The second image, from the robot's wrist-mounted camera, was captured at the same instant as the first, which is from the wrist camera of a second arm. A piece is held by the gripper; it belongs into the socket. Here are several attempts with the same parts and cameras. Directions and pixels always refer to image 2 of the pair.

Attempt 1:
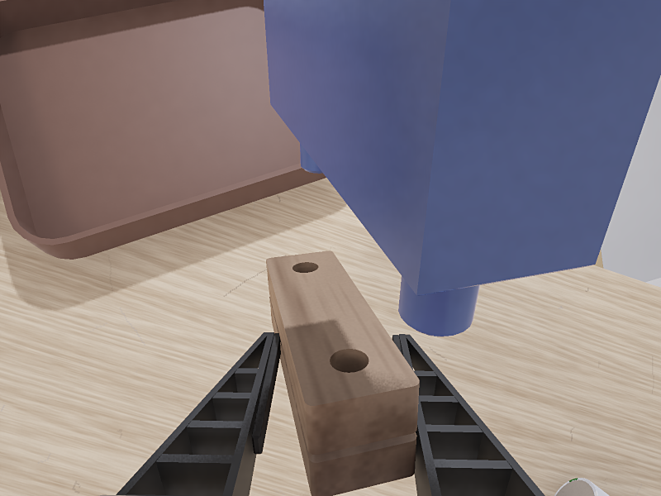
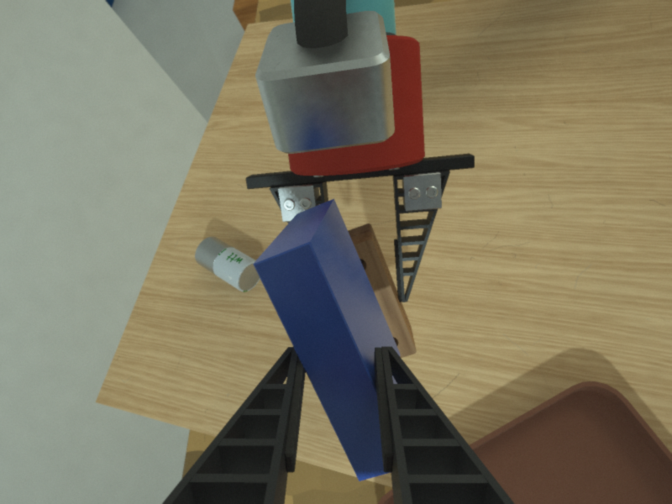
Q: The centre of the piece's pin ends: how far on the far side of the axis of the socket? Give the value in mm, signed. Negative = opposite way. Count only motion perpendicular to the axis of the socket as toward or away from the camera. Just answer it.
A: -33.4
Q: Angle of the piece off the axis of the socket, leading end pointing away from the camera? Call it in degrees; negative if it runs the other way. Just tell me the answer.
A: 8
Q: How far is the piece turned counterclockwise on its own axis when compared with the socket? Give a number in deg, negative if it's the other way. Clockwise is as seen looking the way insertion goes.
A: 2
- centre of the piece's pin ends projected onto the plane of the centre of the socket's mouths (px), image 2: [352, 244]
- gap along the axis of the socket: 32.7 mm

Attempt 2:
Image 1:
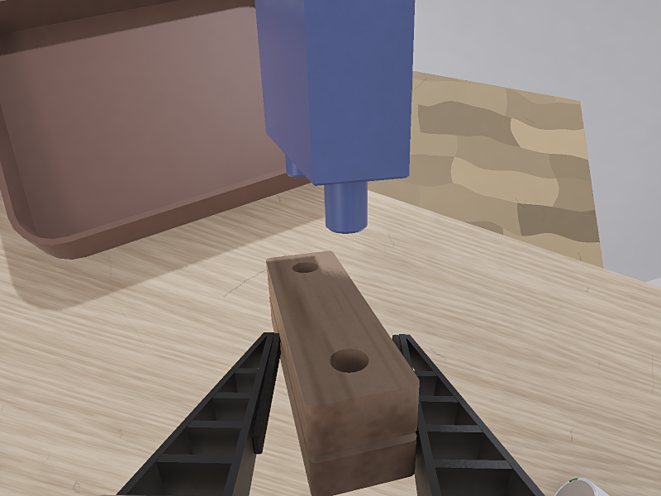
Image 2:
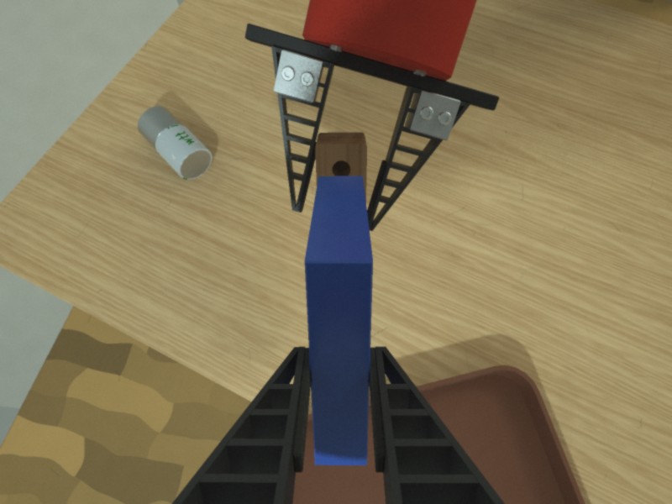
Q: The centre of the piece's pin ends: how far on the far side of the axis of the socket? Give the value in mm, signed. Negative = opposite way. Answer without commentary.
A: 0.0
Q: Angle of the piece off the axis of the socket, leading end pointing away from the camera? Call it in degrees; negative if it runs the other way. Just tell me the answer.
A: 0
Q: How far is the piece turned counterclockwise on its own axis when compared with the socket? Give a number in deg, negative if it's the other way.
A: 0
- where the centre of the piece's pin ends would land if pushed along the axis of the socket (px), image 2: [341, 221]
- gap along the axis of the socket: 27.6 mm

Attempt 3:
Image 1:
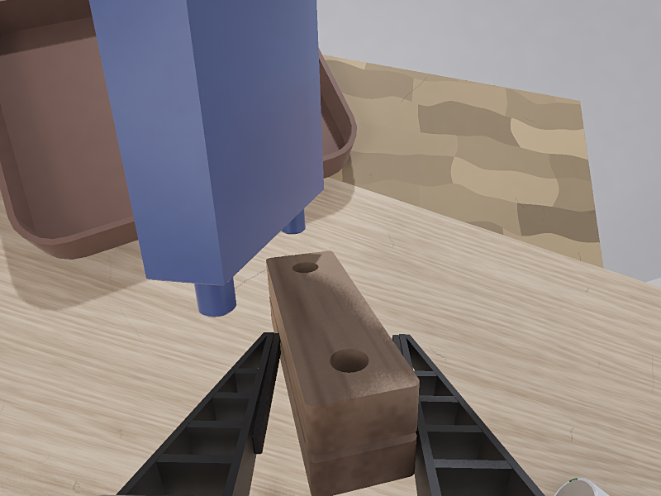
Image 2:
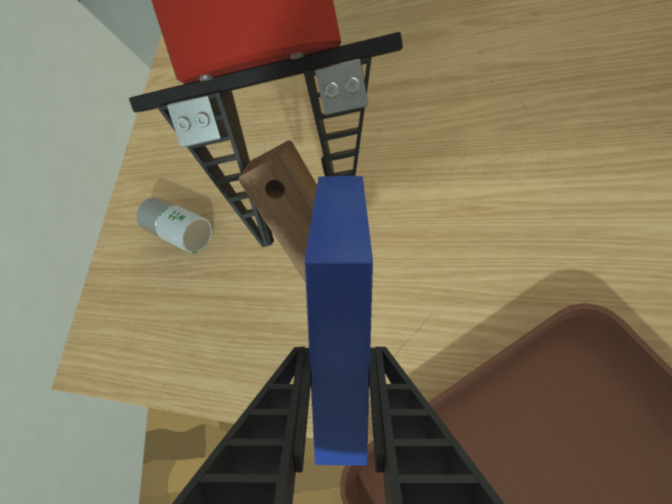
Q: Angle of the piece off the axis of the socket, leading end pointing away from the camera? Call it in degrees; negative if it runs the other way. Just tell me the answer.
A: 0
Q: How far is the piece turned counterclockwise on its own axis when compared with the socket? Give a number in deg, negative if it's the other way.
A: -27
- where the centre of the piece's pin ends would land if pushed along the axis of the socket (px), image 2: [341, 238]
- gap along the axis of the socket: 10.2 mm

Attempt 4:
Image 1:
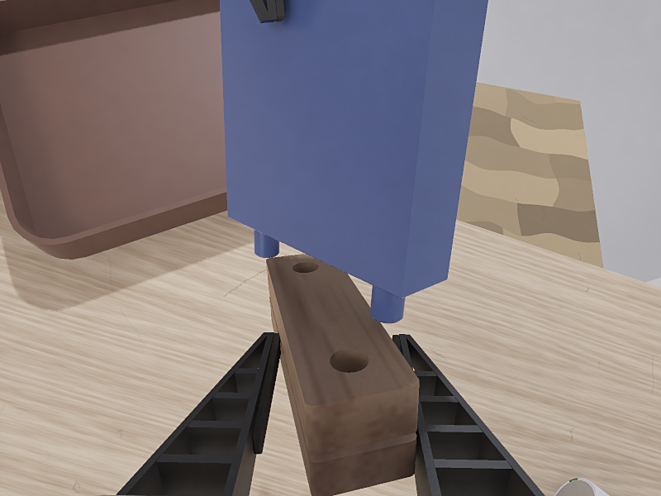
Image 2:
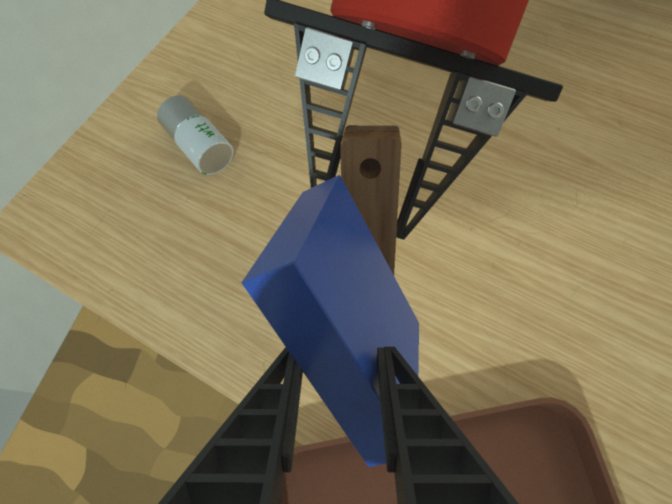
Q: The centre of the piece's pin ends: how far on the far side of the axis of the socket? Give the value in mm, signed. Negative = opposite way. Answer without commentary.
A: 7.0
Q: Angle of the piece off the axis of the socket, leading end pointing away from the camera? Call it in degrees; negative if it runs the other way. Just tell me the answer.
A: -1
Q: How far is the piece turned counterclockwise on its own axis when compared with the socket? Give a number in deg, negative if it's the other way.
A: 28
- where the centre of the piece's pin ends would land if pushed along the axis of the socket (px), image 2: [367, 244]
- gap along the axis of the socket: 3.2 mm

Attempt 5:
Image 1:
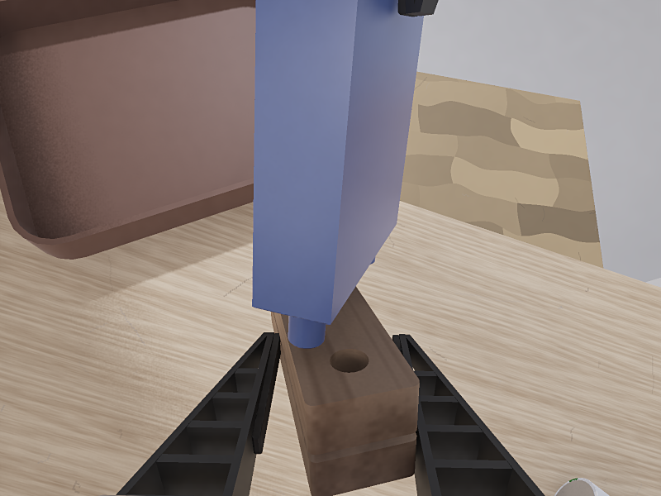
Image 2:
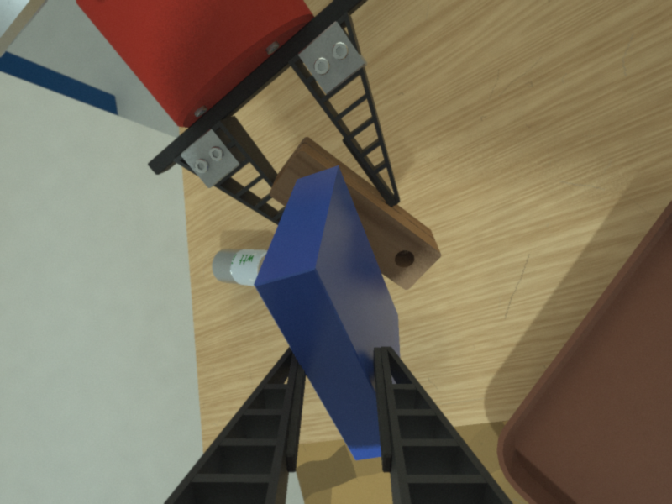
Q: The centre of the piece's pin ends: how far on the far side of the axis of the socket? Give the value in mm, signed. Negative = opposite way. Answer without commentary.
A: 4.5
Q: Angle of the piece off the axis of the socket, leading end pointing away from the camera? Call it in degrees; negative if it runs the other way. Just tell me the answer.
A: -4
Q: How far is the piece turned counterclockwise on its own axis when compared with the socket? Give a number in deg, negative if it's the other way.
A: -32
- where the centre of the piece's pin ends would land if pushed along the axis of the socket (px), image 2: [353, 236]
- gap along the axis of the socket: 1.7 mm
